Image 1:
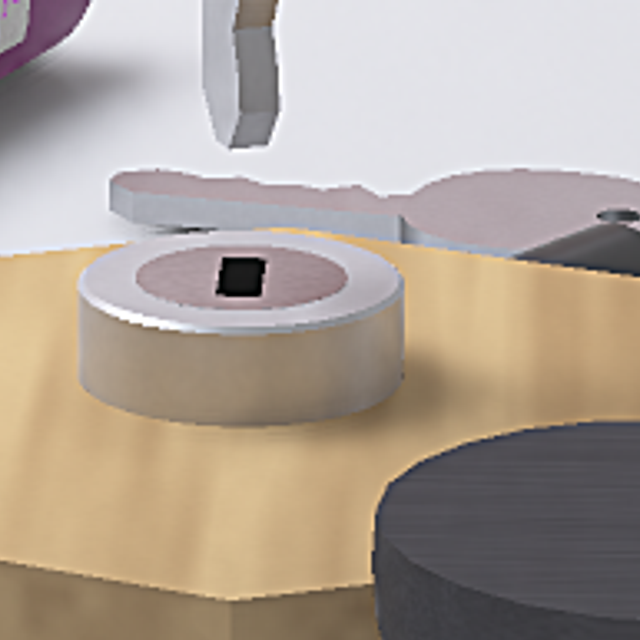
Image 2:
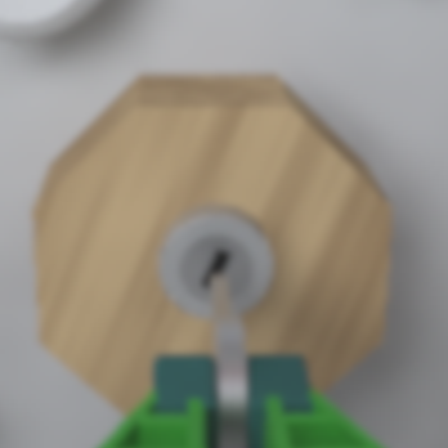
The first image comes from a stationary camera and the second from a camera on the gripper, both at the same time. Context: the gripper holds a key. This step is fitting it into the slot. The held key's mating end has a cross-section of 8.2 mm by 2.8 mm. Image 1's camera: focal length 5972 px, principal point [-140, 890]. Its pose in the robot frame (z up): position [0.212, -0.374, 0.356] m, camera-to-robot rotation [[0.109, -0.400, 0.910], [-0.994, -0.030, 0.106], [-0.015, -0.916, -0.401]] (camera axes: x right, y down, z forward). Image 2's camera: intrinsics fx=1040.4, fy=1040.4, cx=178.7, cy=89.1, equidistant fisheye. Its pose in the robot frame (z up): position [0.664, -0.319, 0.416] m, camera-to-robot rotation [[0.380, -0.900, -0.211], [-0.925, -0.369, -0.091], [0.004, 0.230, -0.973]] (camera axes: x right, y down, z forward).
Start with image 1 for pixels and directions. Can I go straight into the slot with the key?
No. Twist the key 22° clockwise, as seen from its back end. Then push it straight in.
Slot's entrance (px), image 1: [241, 277]
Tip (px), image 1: [242, 142]
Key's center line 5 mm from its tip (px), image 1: [242, 69]
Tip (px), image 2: [218, 289]
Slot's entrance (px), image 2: [216, 269]
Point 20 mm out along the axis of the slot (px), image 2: [220, 314]
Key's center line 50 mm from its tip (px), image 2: [231, 436]
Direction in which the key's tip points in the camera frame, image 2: [0.00, -0.23, 0.97]
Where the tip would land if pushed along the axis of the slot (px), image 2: [216, 269]
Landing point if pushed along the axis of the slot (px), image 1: [240, 277]
